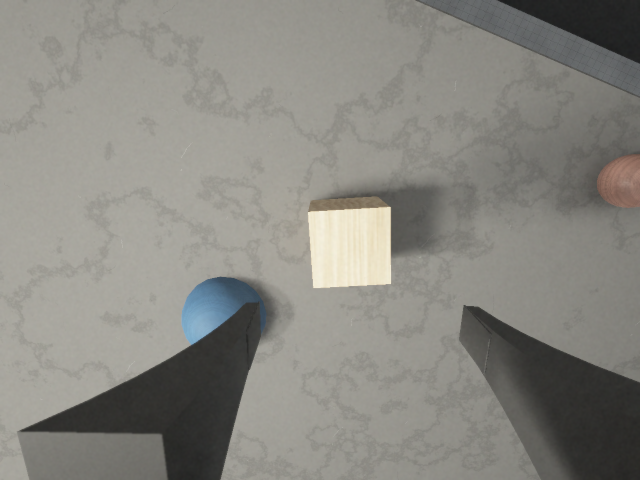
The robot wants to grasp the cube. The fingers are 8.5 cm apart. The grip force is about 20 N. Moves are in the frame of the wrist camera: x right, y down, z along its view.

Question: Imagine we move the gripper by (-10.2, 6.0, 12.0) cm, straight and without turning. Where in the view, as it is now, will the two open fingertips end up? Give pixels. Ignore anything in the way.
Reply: (157, 359) and (266, 361)

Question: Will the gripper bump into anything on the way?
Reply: No.

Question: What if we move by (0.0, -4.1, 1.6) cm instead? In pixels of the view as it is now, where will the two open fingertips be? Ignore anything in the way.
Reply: (266, 225) and (446, 228)

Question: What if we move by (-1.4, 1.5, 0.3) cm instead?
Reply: (229, 353) and (426, 356)

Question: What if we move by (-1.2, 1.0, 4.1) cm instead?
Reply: (250, 320) and (406, 322)

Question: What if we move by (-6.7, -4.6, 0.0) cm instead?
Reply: (102, 209) and (302, 213)
